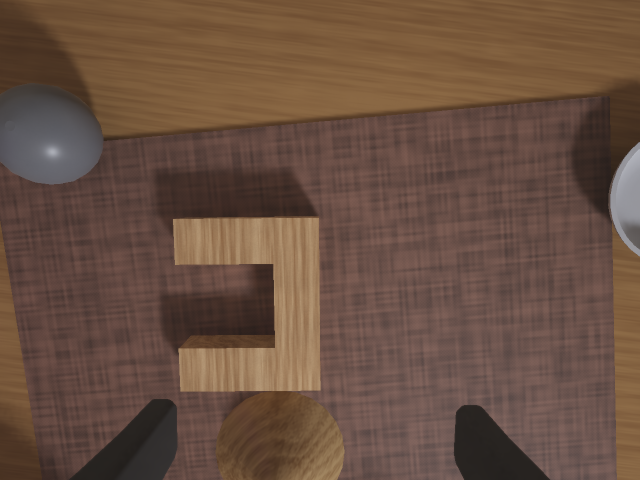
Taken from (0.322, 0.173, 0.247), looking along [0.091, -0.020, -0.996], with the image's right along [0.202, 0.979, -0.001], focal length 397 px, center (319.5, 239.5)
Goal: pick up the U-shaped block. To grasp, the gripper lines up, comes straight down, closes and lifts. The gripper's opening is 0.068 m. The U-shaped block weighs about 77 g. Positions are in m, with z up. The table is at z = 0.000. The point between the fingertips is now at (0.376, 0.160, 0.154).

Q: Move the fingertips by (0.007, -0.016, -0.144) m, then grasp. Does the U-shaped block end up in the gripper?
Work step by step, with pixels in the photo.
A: Open fingertips: (238, 310) and (350, 312)
Their height above the table: 0.011 m
Way in: clear.
The fingers overlap it by 0.012 m from their tips.
Width at the pads: 0.025 m
Once gripped, the pads press on it head-on.
Weight: about 77 g
Center of mass: (262, 301), 0.023 m horizontally from the middle of where it's gripped
The pads can hold that.
Answer: Yes.

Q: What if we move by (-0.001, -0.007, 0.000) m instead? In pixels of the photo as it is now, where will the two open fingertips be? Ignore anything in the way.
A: (149, 431) and (426, 436)

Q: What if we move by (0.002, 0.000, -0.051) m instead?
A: (228, 356) and (409, 359)

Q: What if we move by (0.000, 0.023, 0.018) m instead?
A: (256, 455) and (596, 462)
